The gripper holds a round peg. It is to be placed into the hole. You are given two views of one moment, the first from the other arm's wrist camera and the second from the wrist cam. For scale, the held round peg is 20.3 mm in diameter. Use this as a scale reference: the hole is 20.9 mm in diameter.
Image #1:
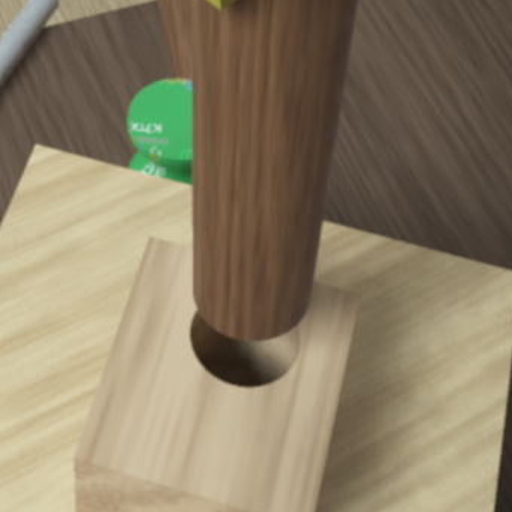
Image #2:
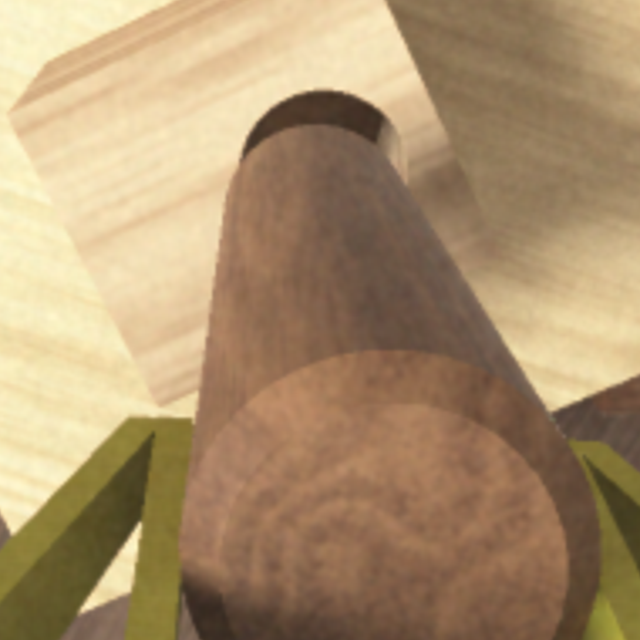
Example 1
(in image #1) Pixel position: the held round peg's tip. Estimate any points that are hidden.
(251, 295)
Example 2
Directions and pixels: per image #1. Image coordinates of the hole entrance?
(245, 336)
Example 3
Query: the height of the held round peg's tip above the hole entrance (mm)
18.5 mm
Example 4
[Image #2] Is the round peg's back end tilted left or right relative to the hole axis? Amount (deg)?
0°
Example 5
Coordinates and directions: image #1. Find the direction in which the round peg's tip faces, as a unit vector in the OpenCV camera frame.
[0.06, 0.60, 0.80]
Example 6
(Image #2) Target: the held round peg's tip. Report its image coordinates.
(315, 212)
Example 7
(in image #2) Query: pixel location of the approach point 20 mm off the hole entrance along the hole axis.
(331, 216)
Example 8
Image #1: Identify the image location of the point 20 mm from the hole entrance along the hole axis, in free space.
(258, 285)
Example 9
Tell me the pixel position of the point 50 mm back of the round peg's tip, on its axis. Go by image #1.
(265, 103)
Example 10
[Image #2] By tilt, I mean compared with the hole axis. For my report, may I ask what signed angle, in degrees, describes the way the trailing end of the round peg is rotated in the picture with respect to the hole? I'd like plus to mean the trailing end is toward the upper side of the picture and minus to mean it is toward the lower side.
+6°
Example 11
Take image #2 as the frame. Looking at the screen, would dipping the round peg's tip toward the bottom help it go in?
No
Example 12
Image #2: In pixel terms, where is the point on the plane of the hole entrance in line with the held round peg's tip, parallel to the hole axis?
(309, 172)
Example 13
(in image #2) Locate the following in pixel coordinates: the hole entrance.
(323, 172)
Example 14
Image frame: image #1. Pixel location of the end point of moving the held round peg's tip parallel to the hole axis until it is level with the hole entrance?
(238, 342)
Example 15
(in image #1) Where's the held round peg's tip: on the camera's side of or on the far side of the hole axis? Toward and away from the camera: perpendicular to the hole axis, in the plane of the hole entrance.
camera's side
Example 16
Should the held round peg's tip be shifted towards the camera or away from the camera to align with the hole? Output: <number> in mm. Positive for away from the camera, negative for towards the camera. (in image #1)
1.6
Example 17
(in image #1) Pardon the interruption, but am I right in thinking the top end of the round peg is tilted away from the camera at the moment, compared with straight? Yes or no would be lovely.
Yes
